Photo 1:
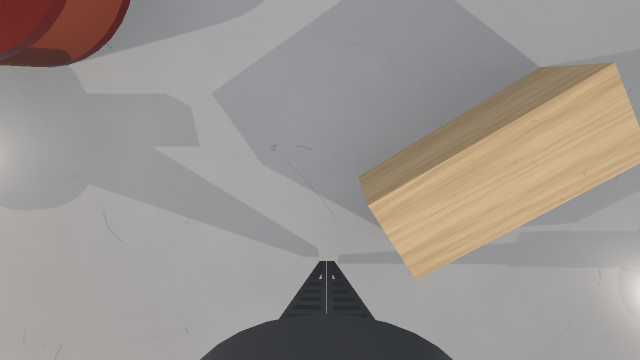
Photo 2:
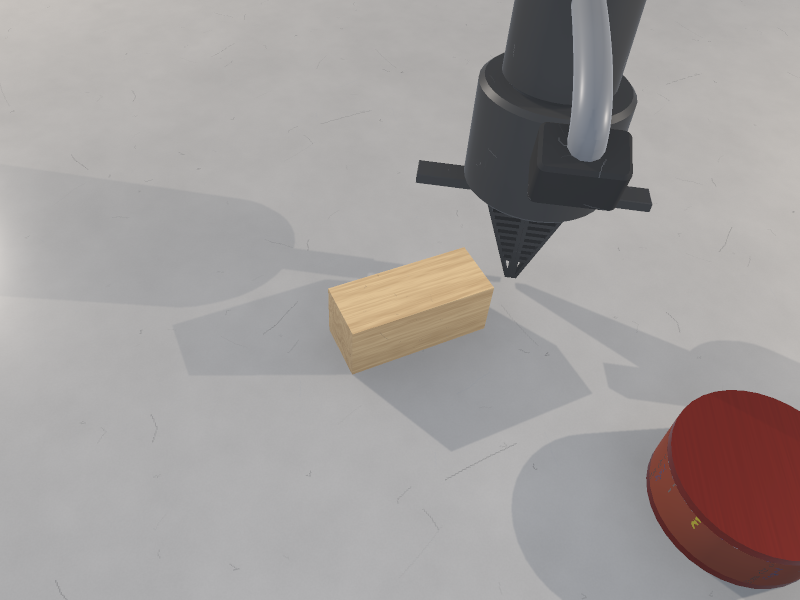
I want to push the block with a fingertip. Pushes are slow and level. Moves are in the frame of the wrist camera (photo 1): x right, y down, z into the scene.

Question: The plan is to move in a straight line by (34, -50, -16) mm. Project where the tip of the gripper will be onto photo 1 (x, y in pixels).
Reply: (408, 155)

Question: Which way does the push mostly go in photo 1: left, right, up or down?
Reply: up

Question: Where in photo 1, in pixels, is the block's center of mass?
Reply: (481, 168)

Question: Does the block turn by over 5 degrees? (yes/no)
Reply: yes
